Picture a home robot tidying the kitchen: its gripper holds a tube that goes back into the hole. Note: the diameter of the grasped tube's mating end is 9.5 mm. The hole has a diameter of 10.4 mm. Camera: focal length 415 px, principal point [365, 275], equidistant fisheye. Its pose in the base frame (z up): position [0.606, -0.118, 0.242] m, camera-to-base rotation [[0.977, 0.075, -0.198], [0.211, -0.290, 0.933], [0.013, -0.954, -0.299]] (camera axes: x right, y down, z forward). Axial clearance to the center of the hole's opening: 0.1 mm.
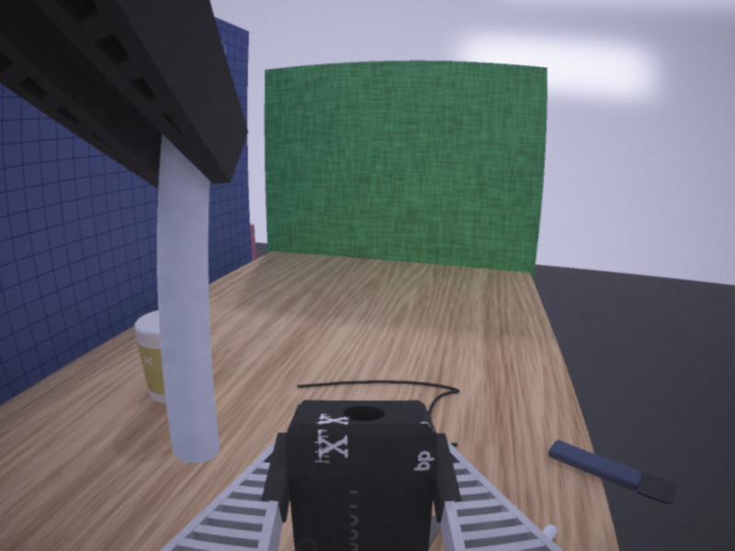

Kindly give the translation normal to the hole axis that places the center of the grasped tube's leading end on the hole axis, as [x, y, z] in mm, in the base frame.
[26.7, 32.1, -6.4]

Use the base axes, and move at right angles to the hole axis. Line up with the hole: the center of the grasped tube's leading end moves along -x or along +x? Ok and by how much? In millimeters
27 mm +x

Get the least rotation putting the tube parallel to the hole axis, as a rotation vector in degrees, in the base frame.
[0, 0, 0]

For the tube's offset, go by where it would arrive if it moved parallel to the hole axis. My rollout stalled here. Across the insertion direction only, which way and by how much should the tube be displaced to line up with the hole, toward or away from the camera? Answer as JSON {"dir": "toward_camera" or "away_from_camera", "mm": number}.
{"dir": "away_from_camera", "mm": 20}

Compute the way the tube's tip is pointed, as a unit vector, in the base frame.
[0.06, -0.24, -0.97]

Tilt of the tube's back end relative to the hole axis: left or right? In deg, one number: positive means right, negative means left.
0

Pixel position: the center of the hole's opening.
[363, 413]

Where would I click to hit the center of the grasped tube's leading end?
[196, 453]

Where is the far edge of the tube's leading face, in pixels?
[200, 443]

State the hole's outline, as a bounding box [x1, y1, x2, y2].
[342, 405, 384, 421]

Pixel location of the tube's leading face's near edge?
[192, 463]

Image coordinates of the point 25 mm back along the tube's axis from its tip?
[184, 330]

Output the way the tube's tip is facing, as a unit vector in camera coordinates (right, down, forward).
[0.00, 1.00, 0.05]

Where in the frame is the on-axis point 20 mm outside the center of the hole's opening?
[364, 334]

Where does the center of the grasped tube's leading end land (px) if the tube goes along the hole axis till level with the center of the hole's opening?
[196, 453]

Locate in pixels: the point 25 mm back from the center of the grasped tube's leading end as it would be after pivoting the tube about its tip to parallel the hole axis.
[184, 330]

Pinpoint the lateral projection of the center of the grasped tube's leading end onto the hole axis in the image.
[363, 412]
